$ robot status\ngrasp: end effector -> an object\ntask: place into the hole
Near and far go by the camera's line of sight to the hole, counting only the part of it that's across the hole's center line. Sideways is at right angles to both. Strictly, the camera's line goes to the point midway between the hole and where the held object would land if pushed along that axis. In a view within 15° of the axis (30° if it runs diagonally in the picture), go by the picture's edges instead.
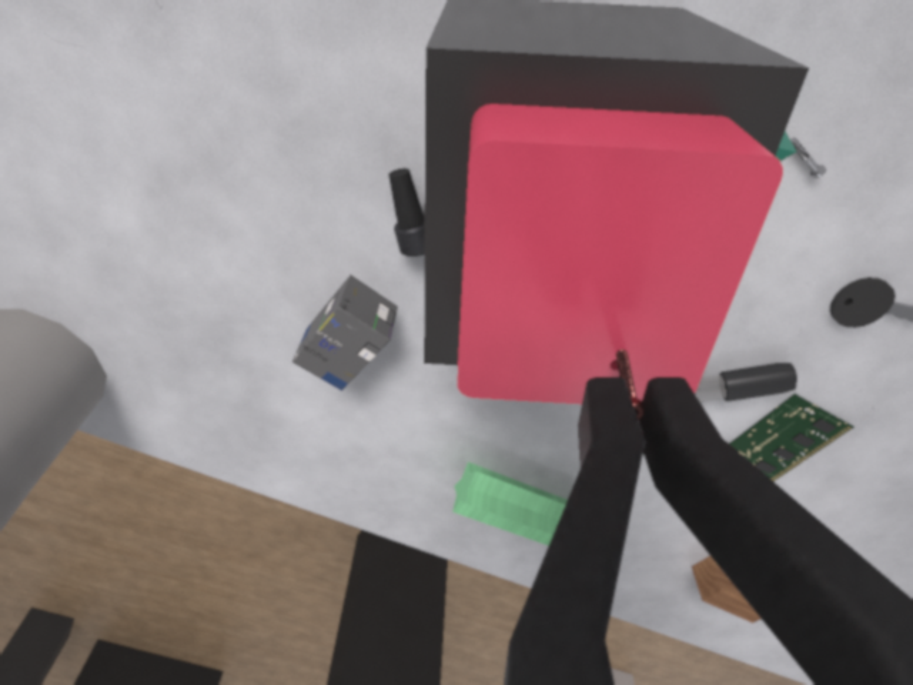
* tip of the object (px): (621, 353)

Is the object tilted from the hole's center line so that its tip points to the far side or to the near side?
far side
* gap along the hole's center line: 0 mm

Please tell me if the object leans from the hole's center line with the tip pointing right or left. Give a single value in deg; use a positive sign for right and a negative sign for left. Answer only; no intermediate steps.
4
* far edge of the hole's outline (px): (618, 370)

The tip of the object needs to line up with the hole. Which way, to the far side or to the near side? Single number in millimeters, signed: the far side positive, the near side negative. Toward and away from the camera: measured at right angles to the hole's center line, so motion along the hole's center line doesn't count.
3
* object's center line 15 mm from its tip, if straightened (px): (634, 395)
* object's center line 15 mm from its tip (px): (628, 390)
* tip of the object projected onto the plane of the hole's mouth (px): (621, 352)
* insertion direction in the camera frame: [0.04, -0.61, 0.79]
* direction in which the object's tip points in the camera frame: [0.14, -0.54, 0.83]
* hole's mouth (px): (616, 364)
